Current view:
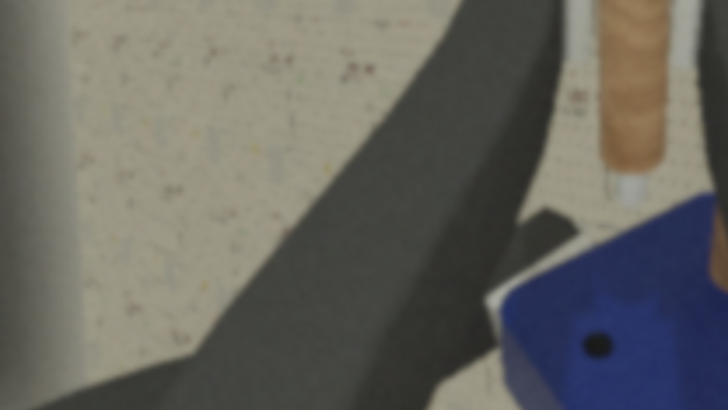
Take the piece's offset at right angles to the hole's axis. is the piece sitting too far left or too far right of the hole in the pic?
too far right

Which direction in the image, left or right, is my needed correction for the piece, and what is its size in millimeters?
Left, 3 mm

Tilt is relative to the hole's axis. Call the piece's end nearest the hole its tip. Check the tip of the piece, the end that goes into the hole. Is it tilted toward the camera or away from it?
Toward the camera

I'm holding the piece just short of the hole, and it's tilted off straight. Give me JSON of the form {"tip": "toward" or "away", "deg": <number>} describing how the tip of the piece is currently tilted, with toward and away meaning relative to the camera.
{"tip": "toward", "deg": 2.0}

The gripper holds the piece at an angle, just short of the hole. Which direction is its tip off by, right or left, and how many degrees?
Right, 1.8 degrees

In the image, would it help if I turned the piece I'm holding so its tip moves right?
No
